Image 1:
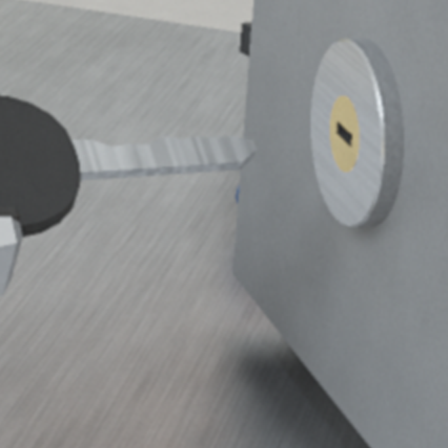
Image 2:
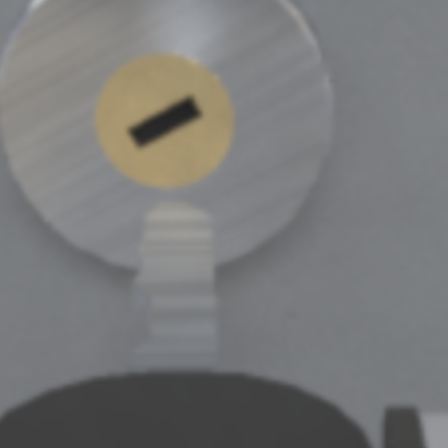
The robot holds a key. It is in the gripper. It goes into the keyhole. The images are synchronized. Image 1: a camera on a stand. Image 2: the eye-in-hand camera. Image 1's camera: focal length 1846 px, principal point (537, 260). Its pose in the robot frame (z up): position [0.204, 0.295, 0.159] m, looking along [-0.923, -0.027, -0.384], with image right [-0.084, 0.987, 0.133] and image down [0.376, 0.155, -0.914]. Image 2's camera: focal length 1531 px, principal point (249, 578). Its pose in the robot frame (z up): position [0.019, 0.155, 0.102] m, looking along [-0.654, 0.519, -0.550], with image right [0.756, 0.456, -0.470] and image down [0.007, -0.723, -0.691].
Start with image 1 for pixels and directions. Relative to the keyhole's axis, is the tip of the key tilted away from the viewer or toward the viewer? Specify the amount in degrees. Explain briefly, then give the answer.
Tip at (253, 149)
30 mm back along its center line: (65, 160)
If it were straight, that would be at (64, 157)
The difference has a component of 0.6 px toward the viewer
At about 1.64 px/mm, that's 0.6 / 1.64 = 0.4 mm
Its rear end leans asin(0.4 / 30) = 1° that way, so its tip points away from the viewer
So: 1° away
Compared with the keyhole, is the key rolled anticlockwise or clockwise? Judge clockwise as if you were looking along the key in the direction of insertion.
clockwise
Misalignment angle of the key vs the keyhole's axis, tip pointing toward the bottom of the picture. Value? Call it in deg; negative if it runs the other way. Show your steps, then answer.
Tip at (253, 149)
30 mm back along its center line: (65, 160)
If it were straight, that would be at (64, 157)
The difference has a component of 3.5 px toward the bottom of the picture
At about 6.66 px/mm, that's 3.5 / 6.66 = 0.5 mm
Its rear end leans asin(0.5 / 30) = 1° that way, so its tip points toward the top of the picture
So: -1
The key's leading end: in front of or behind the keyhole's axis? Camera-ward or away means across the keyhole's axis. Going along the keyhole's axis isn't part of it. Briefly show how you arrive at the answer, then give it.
Image 1: tip at (253, 149), keyhole at (344, 134)
Image 2: tip at (171, 212), keyhole at (164, 122)
Let g be the gap along the axis, d the offset away from image 1's camera, and s the offset downward in image 1
s ≈ 1.8 mm
In image 1 it looks 14.5 mm out along the axis: 0.92 g + 0.38 d = 14.5
In image 2 it looks 7.1 mm out along the axis: 0.37 g + 0.76 d + 0.53 s = 7.1
Solving: g = 15.5 mm, d = 0.5 mm
So: behind
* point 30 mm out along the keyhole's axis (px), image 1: (164, 141)
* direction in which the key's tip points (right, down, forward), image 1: [0.87, -0.09, 0.48]
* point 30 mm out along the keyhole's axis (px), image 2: (154, 274)
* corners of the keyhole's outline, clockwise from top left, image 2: (126, 129), (191, 94), (203, 115), (138, 149)
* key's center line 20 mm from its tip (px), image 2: (171, 329)
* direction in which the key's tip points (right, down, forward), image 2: [-0.04, -0.62, 0.79]
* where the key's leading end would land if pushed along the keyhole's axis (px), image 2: (175, 140)
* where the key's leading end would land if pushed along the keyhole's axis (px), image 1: (343, 145)
